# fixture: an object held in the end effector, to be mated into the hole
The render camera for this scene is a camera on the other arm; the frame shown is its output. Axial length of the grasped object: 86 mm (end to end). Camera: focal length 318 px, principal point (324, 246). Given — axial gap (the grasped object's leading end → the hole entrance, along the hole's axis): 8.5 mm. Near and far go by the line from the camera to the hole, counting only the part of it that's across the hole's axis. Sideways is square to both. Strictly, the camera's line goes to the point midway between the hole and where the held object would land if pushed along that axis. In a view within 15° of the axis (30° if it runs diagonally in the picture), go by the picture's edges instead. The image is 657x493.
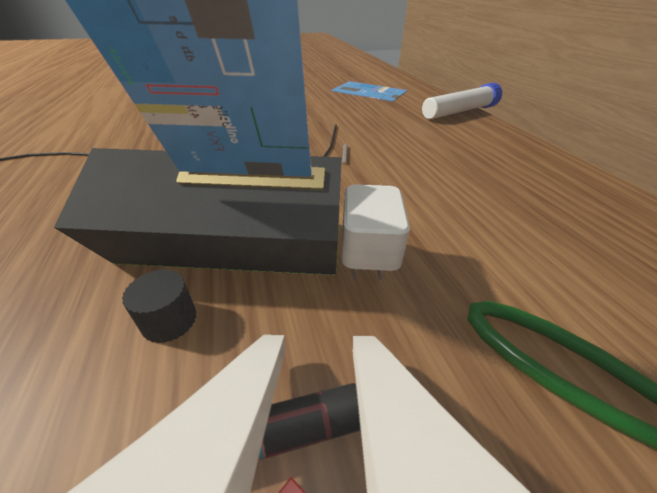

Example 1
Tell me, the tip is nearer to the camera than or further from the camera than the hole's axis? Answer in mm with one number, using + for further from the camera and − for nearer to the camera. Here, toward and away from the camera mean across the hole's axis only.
-5.7

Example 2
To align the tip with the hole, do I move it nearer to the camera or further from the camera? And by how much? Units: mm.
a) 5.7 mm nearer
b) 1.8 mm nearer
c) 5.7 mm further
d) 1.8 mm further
c

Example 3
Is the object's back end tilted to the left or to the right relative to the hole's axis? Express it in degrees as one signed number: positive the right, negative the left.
0

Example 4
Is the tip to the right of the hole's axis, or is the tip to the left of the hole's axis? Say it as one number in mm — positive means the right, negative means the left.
-2.0

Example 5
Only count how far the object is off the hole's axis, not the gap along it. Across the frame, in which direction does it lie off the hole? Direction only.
left

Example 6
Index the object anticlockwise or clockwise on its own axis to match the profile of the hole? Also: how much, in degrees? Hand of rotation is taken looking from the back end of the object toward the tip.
0°

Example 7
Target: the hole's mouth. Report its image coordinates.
(250, 174)

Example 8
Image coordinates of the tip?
(245, 173)

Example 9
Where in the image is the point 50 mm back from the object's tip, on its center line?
(199, 52)

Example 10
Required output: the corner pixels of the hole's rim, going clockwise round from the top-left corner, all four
(189, 170), (314, 175), (313, 179), (188, 174)

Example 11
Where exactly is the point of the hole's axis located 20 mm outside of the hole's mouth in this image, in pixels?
(239, 141)

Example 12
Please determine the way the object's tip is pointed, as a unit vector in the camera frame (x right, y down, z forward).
[0.02, 0.43, 0.90]

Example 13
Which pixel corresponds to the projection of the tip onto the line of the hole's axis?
(246, 161)

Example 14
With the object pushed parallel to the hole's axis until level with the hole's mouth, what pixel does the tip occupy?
(250, 186)

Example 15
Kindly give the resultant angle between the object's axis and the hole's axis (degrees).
0°
